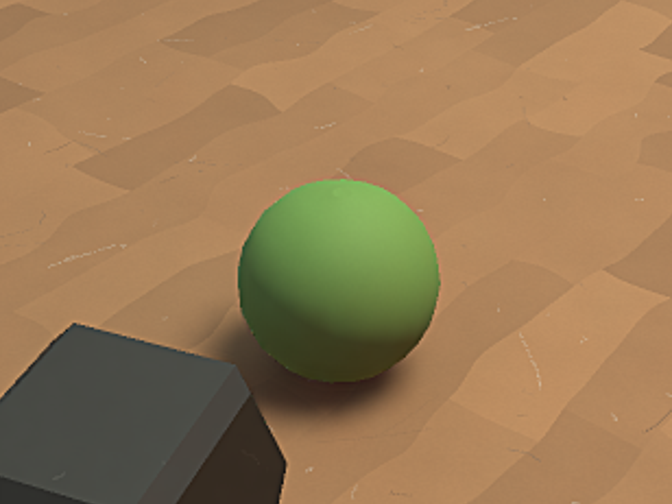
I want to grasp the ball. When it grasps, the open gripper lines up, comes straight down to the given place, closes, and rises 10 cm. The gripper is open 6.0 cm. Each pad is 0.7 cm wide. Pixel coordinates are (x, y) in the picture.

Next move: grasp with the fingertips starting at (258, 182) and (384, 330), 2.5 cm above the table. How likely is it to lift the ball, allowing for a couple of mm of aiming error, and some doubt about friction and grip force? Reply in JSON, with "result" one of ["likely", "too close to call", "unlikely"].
{"result": "likely"}
